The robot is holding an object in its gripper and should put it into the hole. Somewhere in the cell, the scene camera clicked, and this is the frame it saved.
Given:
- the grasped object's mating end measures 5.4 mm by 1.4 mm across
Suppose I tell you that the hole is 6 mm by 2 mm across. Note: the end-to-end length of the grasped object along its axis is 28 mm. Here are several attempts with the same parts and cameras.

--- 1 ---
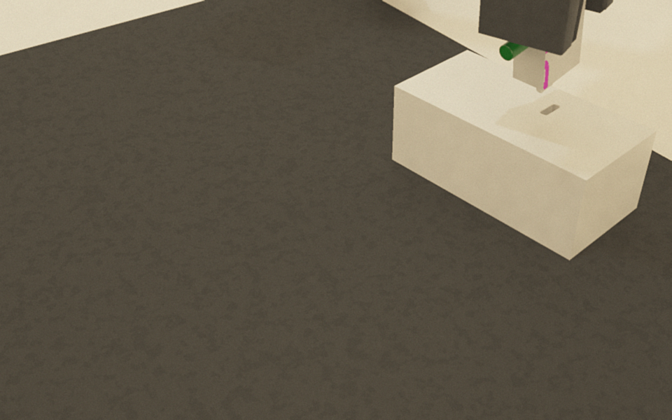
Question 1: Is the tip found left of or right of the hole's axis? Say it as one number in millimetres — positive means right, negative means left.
-1.9
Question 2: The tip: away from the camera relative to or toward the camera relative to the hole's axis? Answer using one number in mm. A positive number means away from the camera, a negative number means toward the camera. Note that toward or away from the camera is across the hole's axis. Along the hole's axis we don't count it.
-0.6
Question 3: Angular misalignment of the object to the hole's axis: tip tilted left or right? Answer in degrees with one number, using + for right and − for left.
4

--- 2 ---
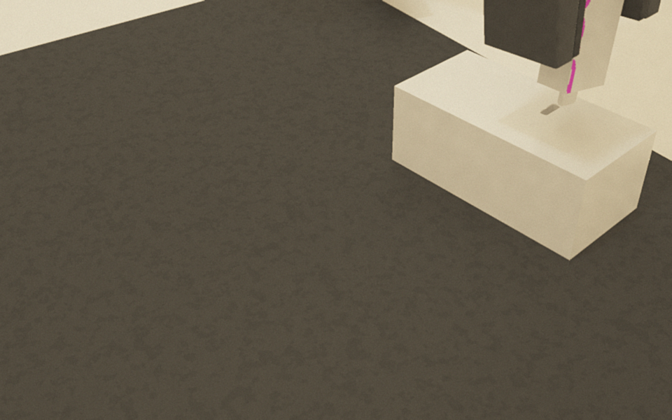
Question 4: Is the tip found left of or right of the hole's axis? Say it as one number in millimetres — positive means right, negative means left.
3.4
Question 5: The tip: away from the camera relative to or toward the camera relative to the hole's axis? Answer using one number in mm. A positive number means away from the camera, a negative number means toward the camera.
-2.0
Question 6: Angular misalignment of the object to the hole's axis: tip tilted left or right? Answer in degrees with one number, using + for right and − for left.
-2
